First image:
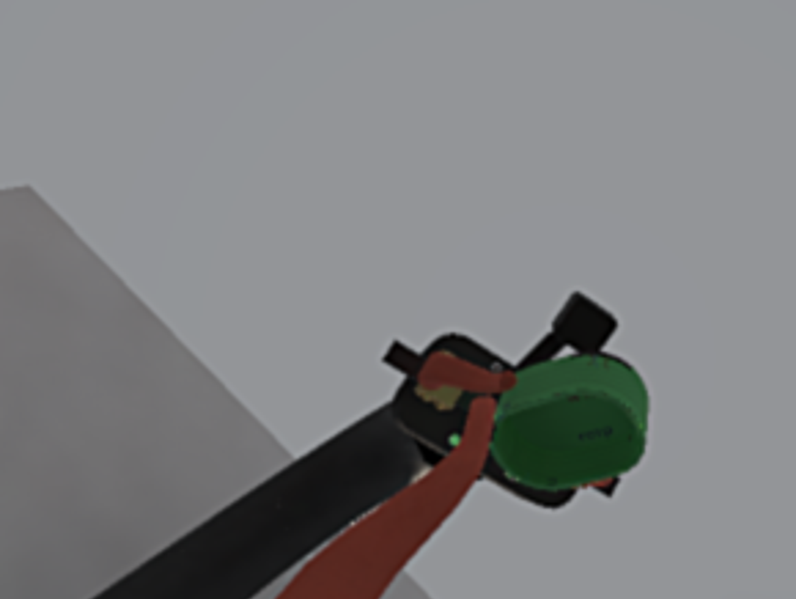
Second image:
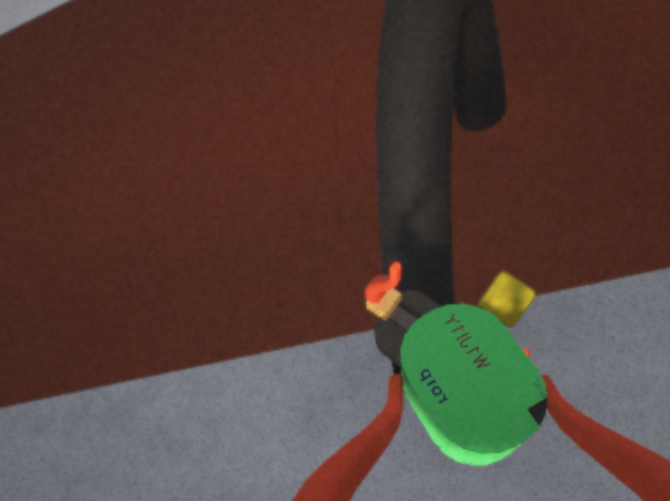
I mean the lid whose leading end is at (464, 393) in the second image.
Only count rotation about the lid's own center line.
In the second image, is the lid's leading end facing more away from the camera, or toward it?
Away
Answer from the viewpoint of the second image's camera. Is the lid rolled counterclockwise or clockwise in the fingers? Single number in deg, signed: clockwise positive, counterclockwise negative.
-30.2
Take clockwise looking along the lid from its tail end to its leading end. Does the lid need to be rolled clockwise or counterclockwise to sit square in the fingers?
Clockwise
